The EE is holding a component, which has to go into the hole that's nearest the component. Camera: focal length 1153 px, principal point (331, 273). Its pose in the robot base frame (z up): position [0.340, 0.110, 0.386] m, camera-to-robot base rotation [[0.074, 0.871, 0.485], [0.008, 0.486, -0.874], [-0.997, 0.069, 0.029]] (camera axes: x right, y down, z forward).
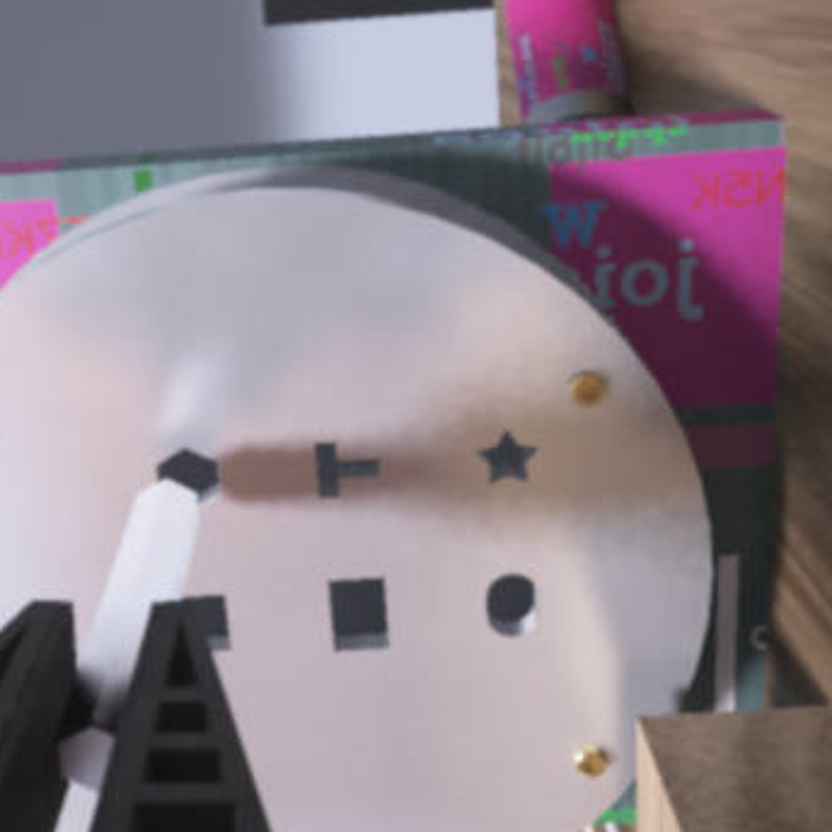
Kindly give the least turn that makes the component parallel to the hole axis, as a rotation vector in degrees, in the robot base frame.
[-1, 0, 3]
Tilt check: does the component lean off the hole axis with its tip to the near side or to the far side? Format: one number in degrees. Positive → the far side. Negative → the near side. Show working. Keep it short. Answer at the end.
If it were straight, the component would be seen about 30° from end-on
It's seen about 32° from end-on
Its tail end leans 32 - 30 = 2° to the far side, so its tip points to the near side
Final answer: -2
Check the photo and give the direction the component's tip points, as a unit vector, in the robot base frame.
[0.17, -0.99, -0.02]
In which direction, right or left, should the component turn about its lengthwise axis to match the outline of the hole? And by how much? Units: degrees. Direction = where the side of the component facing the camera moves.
left, 4°
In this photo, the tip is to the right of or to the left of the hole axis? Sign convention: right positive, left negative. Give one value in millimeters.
-1.5
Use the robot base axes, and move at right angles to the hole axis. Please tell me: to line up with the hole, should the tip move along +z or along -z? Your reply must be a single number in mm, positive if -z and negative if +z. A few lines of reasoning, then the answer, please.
Move right ≈ 1.5 mm, along [0.34, 0.07, -0.94]
Move to the far side ≈ -0.2 mm, along [0.92, 0.20, 0.35]
z: 1.5 × -0.94 + -0.2 × 0.35 = -1.5 mm
Final answer: 1.5
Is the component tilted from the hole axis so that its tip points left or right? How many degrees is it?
0°
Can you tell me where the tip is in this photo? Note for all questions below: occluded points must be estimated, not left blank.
(169, 506)
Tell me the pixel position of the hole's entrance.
(188, 479)
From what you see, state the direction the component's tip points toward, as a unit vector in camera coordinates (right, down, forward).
[0.02, -0.34, 0.94]
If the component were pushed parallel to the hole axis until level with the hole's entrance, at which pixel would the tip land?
(177, 478)
